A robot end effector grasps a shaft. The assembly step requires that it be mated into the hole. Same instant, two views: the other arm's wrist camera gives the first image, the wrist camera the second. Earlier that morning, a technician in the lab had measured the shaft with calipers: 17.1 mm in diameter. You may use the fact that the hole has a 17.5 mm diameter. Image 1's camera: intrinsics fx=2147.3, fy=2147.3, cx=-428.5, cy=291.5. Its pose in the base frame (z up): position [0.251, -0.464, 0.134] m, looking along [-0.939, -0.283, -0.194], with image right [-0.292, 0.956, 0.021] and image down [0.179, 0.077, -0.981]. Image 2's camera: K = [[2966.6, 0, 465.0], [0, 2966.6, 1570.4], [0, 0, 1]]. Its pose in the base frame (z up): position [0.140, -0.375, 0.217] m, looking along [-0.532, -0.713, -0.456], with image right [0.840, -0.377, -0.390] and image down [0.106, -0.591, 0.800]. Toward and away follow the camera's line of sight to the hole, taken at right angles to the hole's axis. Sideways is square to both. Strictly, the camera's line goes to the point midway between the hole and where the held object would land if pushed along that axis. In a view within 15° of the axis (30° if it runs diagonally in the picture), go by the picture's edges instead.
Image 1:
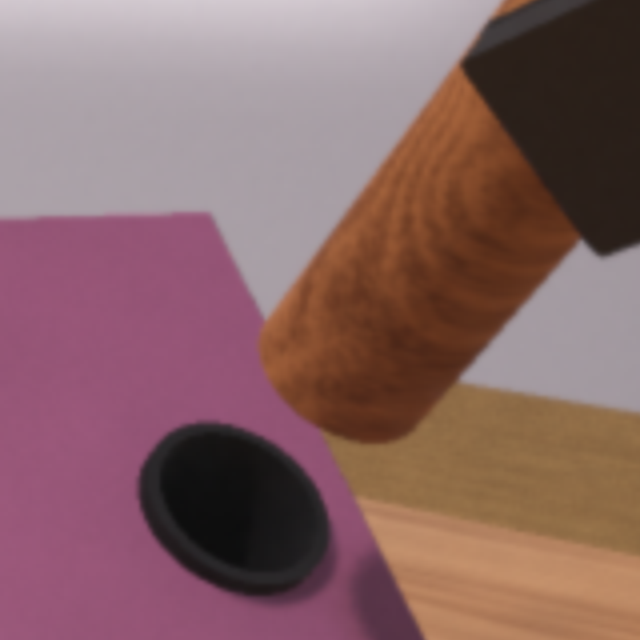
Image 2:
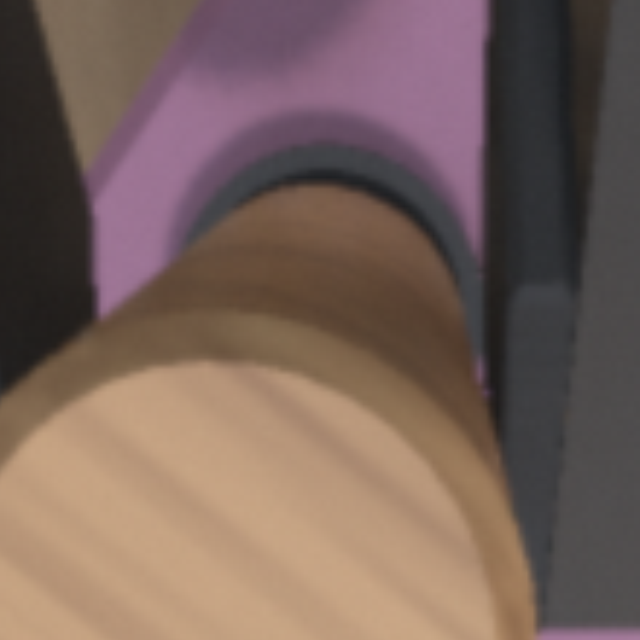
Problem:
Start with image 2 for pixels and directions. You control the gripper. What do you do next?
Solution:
It's lined up and straight, so push it straight in.
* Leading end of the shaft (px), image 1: (336, 378)
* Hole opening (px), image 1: (238, 501)
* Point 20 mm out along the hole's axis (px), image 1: (329, 388)
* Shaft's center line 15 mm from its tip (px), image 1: (414, 281)
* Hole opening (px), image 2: (327, 320)
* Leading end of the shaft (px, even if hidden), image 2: (318, 349)
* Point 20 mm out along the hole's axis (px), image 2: (319, 346)
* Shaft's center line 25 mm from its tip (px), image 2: (305, 390)
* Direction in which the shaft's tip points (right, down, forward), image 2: [-0.02, -0.45, 0.89]
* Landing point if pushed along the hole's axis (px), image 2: (327, 320)
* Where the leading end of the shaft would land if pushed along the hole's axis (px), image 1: (238, 500)
